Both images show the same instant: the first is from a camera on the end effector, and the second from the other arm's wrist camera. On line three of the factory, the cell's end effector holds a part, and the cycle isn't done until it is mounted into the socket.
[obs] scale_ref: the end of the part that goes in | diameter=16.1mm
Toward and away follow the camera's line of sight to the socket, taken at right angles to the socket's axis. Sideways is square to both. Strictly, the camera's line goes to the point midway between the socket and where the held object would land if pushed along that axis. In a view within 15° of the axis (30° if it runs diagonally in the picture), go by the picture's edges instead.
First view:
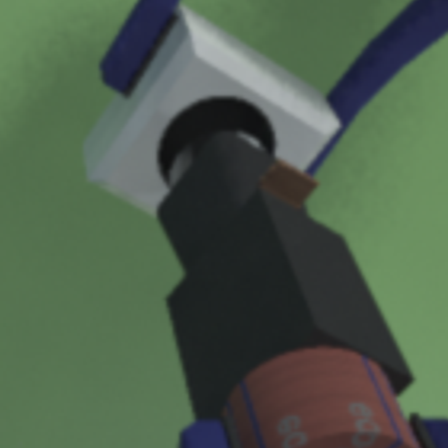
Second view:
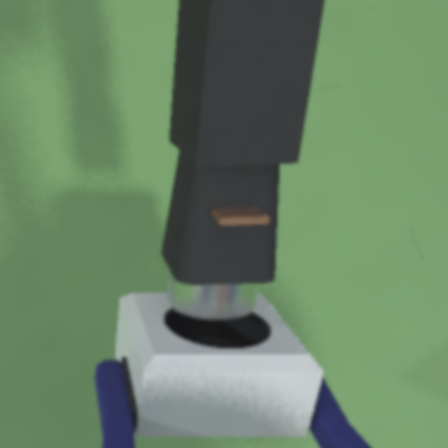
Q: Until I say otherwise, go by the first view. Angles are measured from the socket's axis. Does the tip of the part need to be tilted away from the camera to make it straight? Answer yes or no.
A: yes

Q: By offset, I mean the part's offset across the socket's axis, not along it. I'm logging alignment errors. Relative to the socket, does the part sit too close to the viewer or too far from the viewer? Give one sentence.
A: It sits too far from the viewer.

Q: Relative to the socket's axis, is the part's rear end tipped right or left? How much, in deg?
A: 0°

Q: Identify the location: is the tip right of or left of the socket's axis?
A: left

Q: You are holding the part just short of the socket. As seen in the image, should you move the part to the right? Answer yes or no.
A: Yes
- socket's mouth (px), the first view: (216, 152)
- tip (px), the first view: (218, 173)
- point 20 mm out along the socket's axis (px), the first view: (238, 210)
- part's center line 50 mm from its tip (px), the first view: (287, 364)
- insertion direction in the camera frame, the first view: [-0.03, -0.61, 0.79]
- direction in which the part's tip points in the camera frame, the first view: [-0.05, -0.64, 0.77]
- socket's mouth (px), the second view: (216, 323)
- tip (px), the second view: (210, 302)
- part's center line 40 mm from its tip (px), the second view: (236, 73)
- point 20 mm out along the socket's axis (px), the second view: (233, 220)
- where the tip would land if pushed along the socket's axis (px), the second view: (207, 319)
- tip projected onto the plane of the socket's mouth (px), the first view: (215, 164)
